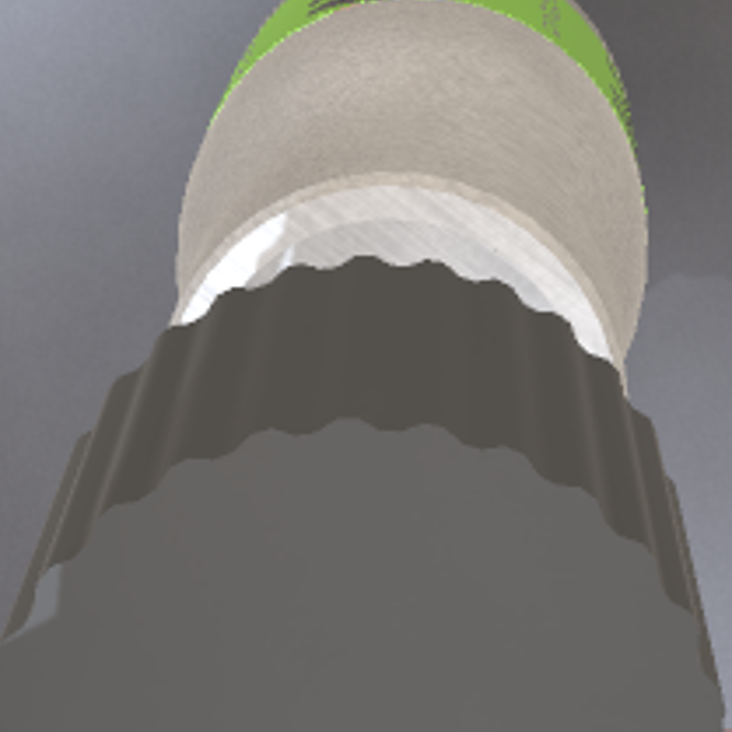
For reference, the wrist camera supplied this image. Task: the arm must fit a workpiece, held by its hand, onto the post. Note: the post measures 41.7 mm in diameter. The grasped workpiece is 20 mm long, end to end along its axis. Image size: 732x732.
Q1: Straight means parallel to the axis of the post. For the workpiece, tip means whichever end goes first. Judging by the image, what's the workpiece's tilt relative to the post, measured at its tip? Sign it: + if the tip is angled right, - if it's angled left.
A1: -2.7°
